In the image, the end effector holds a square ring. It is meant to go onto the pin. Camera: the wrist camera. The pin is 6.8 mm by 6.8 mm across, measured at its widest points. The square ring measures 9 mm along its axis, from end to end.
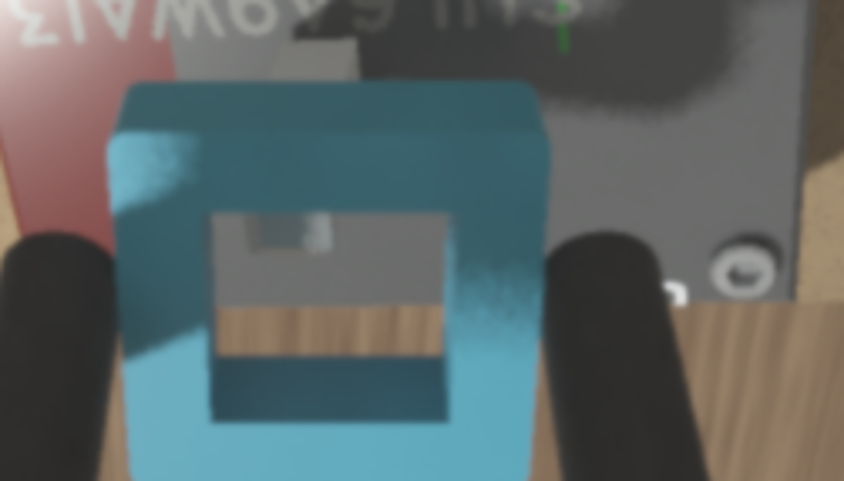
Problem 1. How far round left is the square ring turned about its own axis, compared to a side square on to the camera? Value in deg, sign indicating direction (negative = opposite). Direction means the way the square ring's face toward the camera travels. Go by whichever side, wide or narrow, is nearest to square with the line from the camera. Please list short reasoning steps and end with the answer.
Across its leading end, its midline runs from (133, 258) to (525, 258)
Square to the camera, that would run from (133, 258) to (525, 258)
So it's rolled about 0°
Final answer: 0

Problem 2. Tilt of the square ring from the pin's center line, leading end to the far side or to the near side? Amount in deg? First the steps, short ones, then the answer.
Leading end at (329, 258)
10 mm back along its center line: (329, 332)
If it were straight, that would be at (313, 341)
The difference has a component of 12.0 px to the near side
At about 11.26 px/mm, that's 12.0 / 11.26 = 1.1 mm
Its rear end leans asin(1.1 / 10) = 6° that way, so its leading end points to the far side
Final answer: 6° to the far side

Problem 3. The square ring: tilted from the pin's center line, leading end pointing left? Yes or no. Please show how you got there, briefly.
Leading end at (329, 258)
10 mm back along its center line: (329, 332)
If it were straight, that would be at (313, 341)
The difference has a component of 13.9 px right
At about 14.36 px/mm, that's 13.9 / 14.36 = 1.0 mm
Its rear end leans asin(1.0 / 10) = 6° that way, so its leading end points left
Final answer: Yes

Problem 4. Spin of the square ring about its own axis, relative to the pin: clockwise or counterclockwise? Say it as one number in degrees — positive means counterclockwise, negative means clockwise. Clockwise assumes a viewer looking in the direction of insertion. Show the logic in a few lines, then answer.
Across its leading end, its midline runs from (133, 258) to (525, 258)
Matched to the pin, that would run from (135, 274) to (526, 242)
So it's rolled about 6° clockwise
Final answer: -6
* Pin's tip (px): (283, 229)
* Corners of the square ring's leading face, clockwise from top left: (122, 79), (537, 79), (515, 418), (144, 418)
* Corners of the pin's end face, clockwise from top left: (257, 210), (303, 209), (308, 248), (263, 249)
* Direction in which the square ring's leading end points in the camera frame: [0.00, -0.44, 0.90]
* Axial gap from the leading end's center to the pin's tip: 3.0 mm
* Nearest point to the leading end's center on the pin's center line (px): (277, 251)
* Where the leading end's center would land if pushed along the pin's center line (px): (334, 236)
